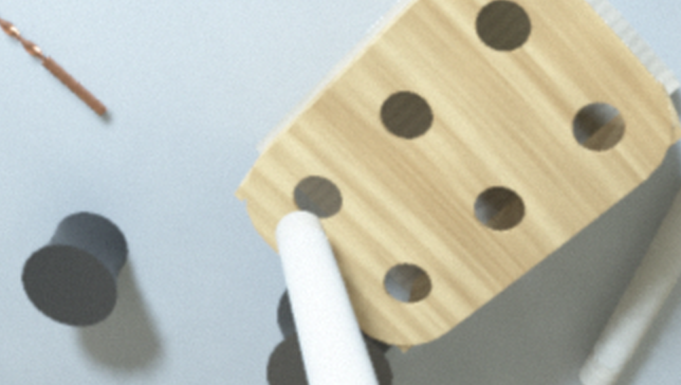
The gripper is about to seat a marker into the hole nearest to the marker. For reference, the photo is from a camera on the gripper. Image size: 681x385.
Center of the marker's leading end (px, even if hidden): [299, 232]
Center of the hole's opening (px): [317, 199]
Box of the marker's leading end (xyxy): [279, 213, 320, 251]
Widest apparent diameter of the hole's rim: 51 px
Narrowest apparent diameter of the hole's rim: 45 px
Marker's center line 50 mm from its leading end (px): [325, 321]
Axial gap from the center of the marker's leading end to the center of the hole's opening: 8.7 mm
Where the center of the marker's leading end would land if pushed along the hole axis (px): [306, 218]

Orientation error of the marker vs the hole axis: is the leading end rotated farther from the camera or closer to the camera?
Farther

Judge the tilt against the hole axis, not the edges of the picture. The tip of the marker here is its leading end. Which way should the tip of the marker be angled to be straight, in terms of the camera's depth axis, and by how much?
Toward the camera, 12°

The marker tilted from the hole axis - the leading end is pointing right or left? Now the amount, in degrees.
Left, 16 degrees

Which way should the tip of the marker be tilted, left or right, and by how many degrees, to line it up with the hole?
Right, 16 degrees

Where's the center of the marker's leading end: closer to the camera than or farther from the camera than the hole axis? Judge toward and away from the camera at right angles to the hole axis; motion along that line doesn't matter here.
Farther

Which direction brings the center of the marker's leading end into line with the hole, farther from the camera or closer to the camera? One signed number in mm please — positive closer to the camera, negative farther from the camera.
6.9
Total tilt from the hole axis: 19 degrees
